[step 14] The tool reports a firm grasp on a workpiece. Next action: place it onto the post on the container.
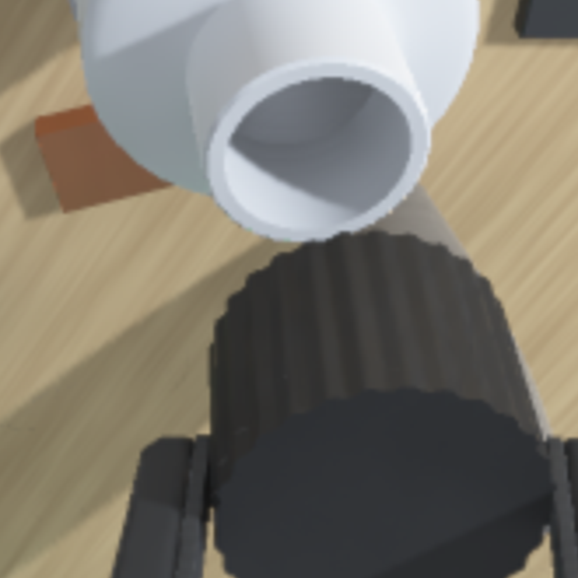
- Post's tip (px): (319, 156)
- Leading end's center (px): (359, 351)
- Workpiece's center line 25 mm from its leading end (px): (384, 508)
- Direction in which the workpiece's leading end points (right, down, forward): [-0.12, -0.51, 0.85]
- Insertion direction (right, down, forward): [-0.22, -0.58, 0.79]
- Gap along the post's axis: 19 mm
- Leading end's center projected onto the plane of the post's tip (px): (329, 247)
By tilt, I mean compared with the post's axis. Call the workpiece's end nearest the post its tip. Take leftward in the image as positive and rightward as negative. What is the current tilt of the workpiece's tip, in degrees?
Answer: -5°
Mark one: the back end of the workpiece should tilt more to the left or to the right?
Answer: right
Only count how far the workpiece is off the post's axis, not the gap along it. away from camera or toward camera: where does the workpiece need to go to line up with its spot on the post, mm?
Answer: toward camera, 15 mm
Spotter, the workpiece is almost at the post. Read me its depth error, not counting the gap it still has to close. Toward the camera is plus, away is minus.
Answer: -15 mm
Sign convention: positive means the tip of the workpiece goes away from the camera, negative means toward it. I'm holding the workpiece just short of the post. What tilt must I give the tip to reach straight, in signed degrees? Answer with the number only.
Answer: -6
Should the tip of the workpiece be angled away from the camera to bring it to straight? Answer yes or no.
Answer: no
